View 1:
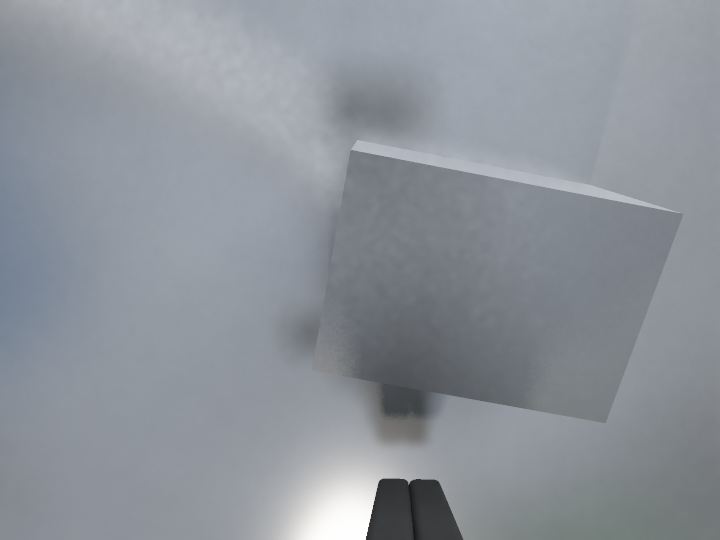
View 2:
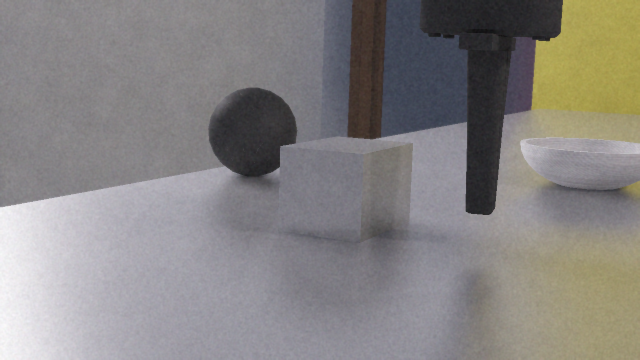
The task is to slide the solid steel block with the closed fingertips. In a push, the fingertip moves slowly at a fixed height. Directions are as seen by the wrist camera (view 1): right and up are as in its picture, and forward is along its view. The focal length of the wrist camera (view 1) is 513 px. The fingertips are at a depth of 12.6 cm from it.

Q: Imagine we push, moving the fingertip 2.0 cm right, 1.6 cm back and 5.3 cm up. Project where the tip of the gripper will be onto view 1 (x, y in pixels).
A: (509, 279)

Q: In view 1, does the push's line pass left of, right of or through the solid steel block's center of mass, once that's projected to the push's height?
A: Right of it

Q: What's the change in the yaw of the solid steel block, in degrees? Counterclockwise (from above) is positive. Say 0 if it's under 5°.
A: 19

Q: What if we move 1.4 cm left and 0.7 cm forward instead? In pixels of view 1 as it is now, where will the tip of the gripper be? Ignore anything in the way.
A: (350, 483)
